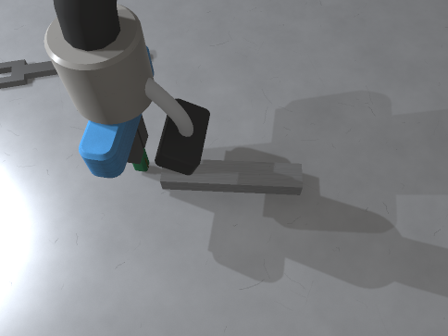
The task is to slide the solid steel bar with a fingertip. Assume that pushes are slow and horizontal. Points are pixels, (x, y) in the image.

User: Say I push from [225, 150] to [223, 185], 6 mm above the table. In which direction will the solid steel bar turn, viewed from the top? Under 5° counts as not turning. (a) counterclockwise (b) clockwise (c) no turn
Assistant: a
